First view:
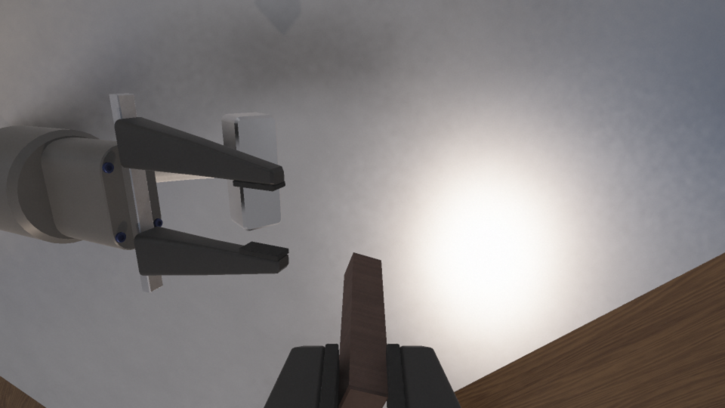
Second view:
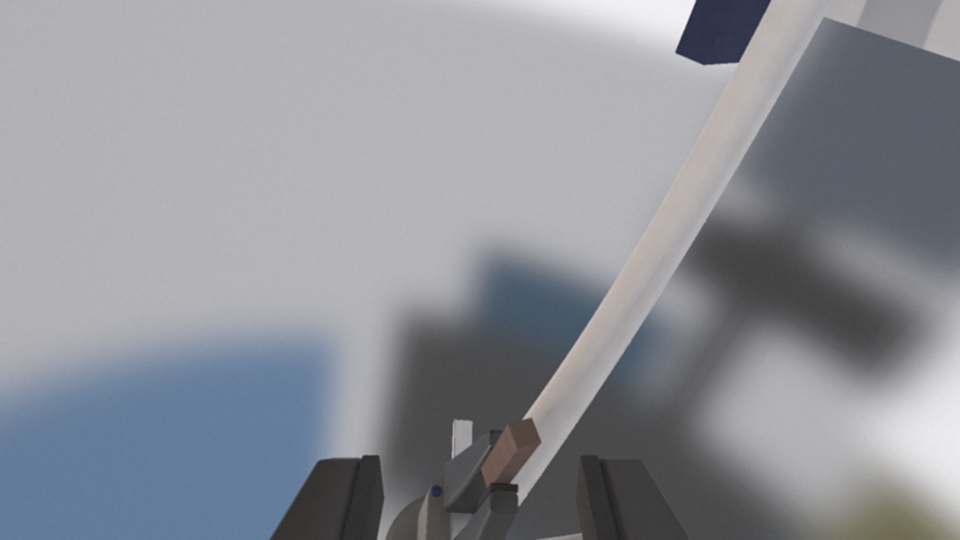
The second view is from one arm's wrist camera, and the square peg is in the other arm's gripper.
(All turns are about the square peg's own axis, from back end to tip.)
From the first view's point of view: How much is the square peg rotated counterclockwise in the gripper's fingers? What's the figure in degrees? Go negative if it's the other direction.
-19
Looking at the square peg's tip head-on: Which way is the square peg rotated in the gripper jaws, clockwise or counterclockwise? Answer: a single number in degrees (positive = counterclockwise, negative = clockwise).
19
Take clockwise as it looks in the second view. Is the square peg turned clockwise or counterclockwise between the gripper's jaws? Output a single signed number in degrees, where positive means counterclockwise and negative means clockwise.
19
